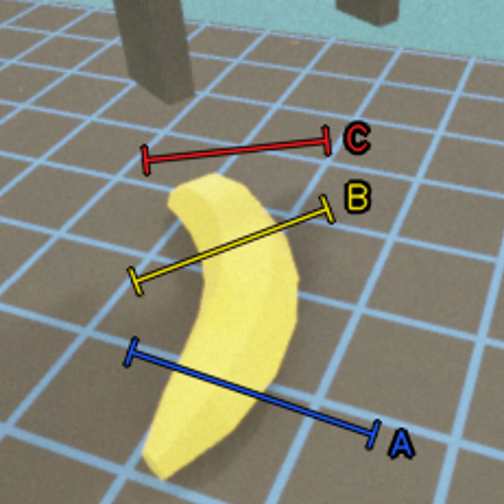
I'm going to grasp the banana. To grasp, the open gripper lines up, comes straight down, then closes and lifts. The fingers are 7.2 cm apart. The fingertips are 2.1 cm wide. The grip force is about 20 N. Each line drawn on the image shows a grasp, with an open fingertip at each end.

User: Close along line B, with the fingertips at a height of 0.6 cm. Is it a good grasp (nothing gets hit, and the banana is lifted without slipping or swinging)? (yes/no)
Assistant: yes
